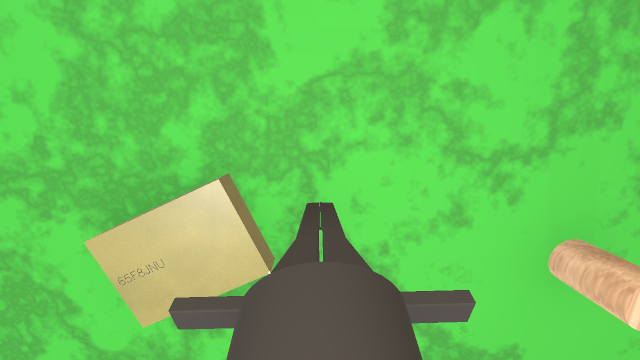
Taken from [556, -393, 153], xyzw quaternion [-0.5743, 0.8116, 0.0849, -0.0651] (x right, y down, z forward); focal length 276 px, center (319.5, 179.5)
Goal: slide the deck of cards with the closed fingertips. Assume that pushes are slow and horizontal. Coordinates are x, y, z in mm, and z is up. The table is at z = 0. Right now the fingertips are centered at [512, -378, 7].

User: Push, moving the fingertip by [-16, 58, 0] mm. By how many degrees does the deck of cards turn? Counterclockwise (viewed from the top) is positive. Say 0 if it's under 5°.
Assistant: -21

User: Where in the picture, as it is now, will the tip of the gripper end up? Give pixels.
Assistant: [234, 263]

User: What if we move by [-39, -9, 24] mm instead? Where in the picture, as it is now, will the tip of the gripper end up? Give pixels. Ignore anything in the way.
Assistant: [364, 286]

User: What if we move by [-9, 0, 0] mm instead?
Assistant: [325, 219]

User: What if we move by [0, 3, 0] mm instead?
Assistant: [315, 206]

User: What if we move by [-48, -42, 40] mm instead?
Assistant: [447, 301]

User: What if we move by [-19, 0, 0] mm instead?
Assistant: [330, 235]

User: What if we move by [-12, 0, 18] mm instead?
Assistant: [327, 237]
